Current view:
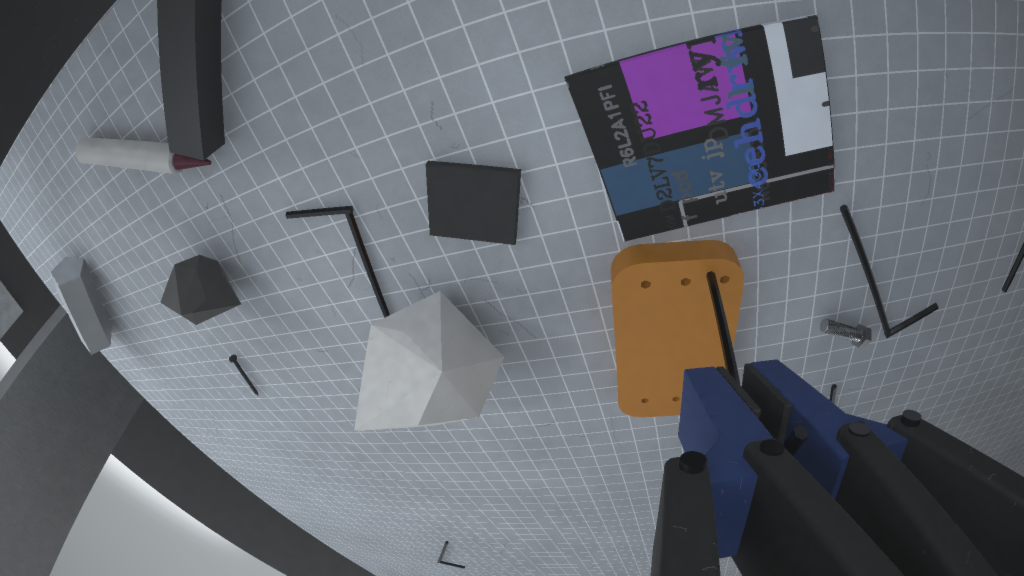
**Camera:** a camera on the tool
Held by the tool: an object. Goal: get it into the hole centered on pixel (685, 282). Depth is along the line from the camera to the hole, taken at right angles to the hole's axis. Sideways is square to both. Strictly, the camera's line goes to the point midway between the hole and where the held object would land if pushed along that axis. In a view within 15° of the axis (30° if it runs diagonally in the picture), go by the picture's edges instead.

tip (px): (710, 274)
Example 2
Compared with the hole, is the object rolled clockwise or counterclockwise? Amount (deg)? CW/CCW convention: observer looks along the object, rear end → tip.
Unclear from this view: somewhere between 35° clockwise and 2° clockwise. A closer look or another angle would help.
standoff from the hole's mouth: 0 mm
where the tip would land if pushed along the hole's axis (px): (710, 274)
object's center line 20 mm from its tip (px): (720, 315)
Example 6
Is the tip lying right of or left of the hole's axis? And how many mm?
9 mm right
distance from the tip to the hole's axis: 9 mm
